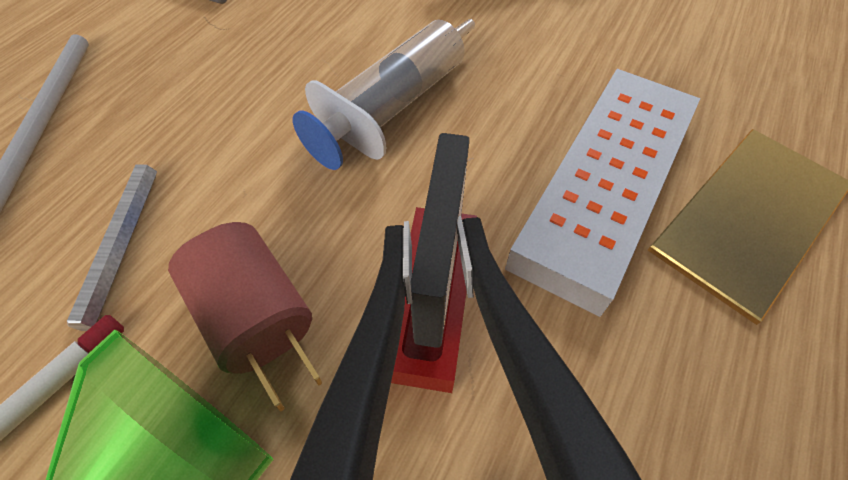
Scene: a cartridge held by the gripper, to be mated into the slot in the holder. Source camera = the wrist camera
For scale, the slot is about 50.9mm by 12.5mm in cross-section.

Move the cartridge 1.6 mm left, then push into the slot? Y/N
No. Tilt the cartridge's top 4° away from the camera, pivoting on its leading end. Then make that move, and guide it straight in.
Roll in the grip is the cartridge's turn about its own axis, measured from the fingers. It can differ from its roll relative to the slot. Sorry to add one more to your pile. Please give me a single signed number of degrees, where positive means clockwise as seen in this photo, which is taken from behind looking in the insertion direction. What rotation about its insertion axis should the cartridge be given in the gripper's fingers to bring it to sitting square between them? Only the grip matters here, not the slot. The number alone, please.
-14
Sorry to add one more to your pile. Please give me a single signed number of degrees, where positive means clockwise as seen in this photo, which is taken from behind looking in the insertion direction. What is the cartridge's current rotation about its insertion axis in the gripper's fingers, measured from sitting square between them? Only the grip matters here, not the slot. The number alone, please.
14
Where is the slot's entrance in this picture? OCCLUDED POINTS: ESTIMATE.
(433, 285)
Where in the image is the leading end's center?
(438, 274)
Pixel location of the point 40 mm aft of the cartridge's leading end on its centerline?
(441, 208)
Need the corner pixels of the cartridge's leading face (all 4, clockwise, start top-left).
(437, 210), (461, 214), (440, 348), (413, 343)
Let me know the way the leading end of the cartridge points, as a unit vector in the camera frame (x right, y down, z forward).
[0.01, 0.47, 0.88]
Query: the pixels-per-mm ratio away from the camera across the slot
2.7
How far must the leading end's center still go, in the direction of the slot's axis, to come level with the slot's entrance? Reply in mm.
6.7 mm
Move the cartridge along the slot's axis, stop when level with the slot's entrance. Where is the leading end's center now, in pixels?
(438, 284)
